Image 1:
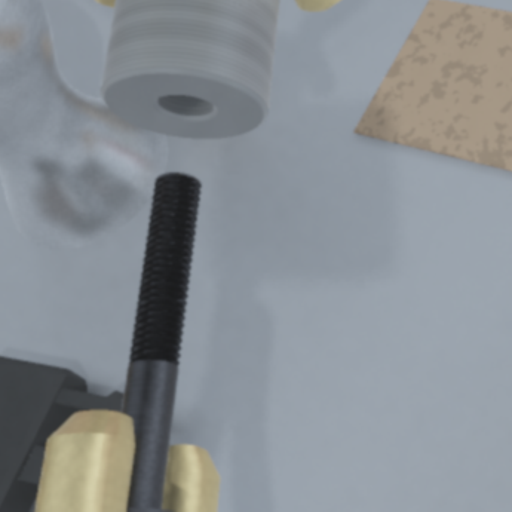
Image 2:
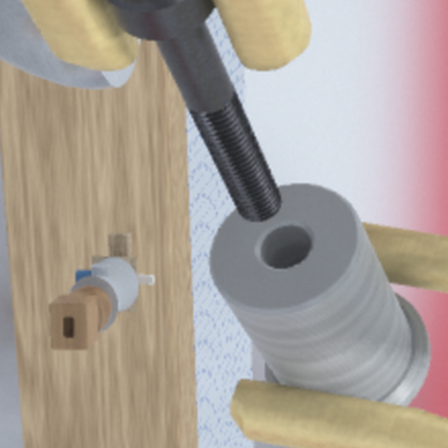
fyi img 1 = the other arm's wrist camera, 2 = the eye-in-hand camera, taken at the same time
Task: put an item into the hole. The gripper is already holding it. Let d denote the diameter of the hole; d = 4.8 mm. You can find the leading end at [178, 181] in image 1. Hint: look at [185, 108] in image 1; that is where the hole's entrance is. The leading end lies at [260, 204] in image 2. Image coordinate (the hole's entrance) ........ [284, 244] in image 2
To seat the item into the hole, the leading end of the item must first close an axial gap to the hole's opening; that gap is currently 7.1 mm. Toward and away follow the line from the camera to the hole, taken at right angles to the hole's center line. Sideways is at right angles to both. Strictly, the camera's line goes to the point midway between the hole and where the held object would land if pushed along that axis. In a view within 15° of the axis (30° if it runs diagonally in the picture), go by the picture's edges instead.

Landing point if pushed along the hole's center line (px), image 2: [284, 247]
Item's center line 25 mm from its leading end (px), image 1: [139, 474]
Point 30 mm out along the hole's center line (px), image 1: [139, 451]
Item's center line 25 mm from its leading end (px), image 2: [177, 25]

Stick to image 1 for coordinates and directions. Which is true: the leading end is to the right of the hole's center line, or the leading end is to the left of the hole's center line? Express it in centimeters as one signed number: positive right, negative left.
0.02
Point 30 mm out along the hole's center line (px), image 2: [164, 29]

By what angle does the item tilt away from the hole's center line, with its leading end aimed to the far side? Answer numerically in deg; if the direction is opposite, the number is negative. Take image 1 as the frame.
6

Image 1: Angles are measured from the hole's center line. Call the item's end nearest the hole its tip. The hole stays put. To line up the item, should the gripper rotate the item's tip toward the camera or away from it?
Rotate the tip 6° toward the camera.
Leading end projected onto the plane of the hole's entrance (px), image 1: [188, 108]
